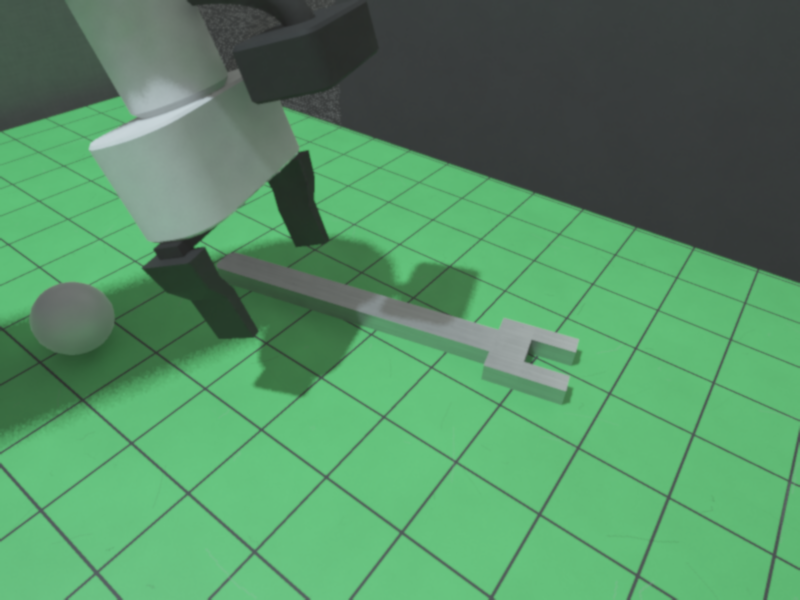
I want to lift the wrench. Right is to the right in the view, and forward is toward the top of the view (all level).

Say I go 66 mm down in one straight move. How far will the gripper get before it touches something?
About 33 mm
